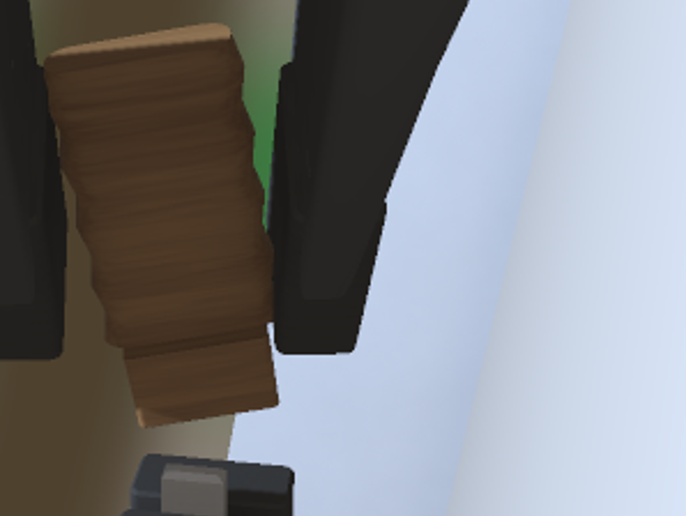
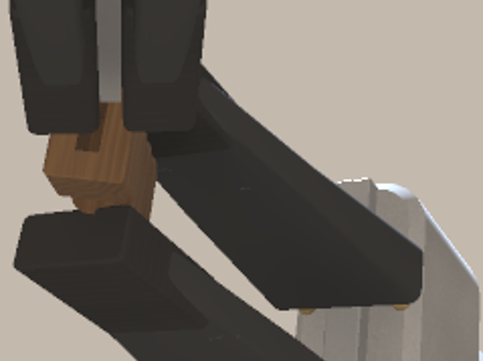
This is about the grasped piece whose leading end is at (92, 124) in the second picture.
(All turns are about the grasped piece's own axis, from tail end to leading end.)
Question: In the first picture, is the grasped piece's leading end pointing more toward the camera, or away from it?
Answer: Away
